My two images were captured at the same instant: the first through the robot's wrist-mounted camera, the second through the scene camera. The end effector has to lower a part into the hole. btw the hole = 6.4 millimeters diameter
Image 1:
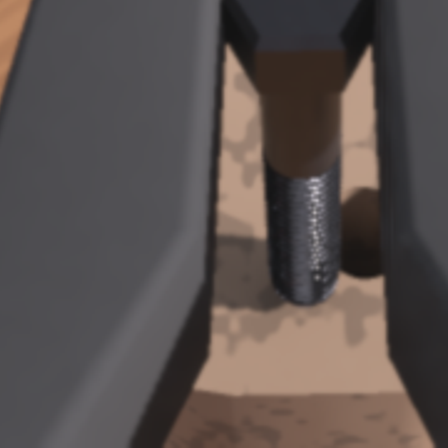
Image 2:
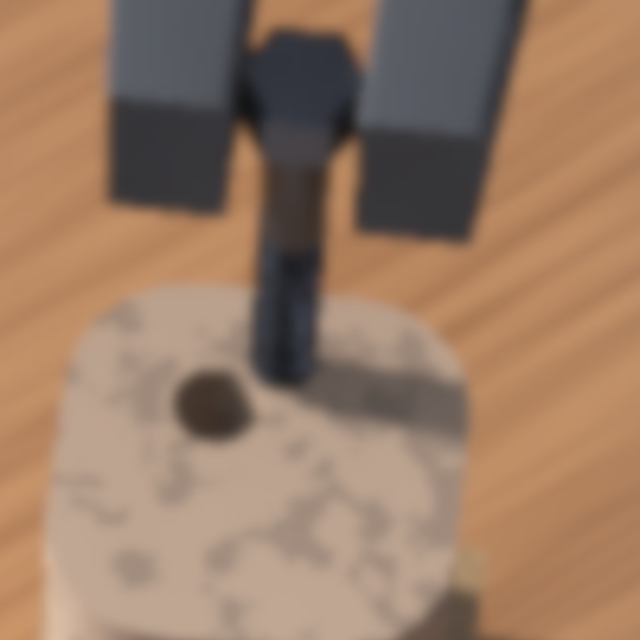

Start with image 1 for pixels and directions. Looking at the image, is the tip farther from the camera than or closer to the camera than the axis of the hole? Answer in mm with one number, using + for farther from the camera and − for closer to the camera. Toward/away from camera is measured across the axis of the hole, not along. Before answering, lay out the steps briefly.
Image 1: tip at [304, 270], hole at [363, 231]
Image 2: tip at [281, 364], hole at [216, 405]
Let g be the gap along the axis, d the offset away from image 1's camera, and s the offset to the right in image 1
s ≈ -4.0 mm
In image 1 it looks -2.7 mm out along the axis: 0.42 g + 0.91 d + 0.04 s = -2.7
In image 2 it looks 2.9 mm out along the axis: 0.55 g - 0.83 d + 0.14 s = 2.9
Solving: g = 1.2 mm, d = -3.4 mm
So: -3.4
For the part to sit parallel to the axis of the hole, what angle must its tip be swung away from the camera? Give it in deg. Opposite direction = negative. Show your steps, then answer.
If it were straight, the part would be seen about 23° from end-on
It's seen about 23° from end-on
Its upper end leans 23 - 23 = 0°
So: 0
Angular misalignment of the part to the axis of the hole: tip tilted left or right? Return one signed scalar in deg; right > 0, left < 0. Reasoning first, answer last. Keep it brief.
Tip at [304, 270]
30 mm back along its center line: [299, 17]
If it were straight, that would be at [305, 18]
The difference has a component of 6.8 px left
At about 18.51 px/mm, that's 6.8 / 18.51 = 0.4 mm
Its upper end leans asin(0.4 / 30) = 1° that way, so its tip points right
So: 1
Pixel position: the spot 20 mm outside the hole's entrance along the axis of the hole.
[373, 78]
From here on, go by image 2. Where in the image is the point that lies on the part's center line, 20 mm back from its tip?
[294, 197]
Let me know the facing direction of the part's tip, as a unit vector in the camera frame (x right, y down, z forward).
[0.00, 0.39, 0.92]
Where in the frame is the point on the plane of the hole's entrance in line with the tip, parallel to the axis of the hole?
[281, 374]
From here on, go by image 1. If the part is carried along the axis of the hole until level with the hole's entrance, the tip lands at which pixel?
[304, 278]
